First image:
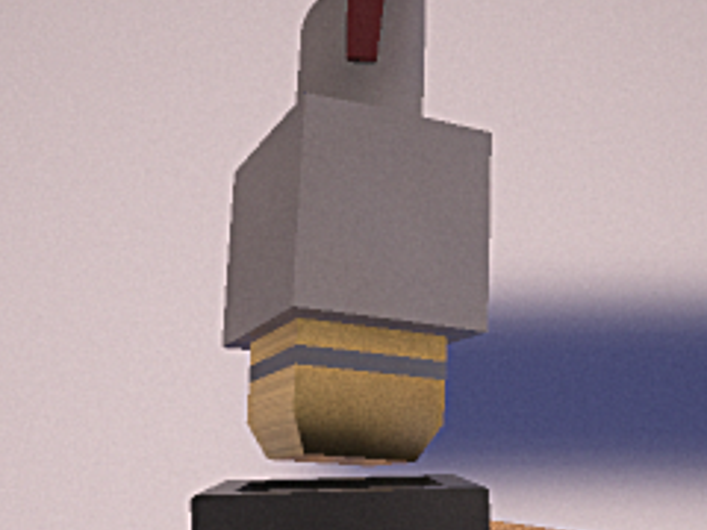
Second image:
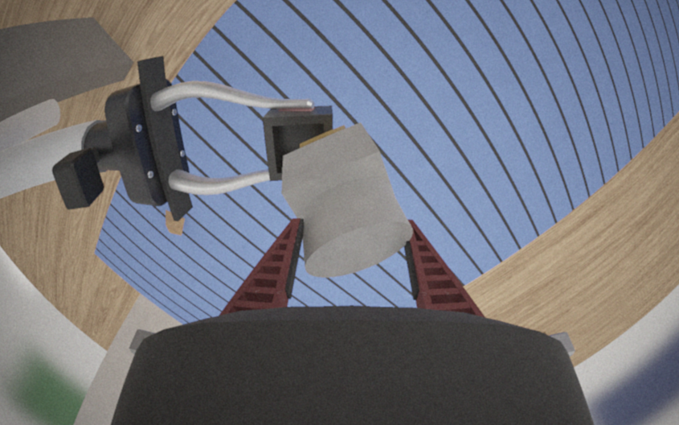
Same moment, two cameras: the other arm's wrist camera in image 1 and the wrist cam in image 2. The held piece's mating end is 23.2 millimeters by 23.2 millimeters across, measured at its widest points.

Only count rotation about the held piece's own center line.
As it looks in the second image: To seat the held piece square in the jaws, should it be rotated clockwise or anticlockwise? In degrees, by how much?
21° clockwise
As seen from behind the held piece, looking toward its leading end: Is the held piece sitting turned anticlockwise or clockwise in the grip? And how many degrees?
21° anticlockwise
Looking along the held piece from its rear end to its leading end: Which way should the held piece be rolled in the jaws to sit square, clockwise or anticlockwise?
clockwise
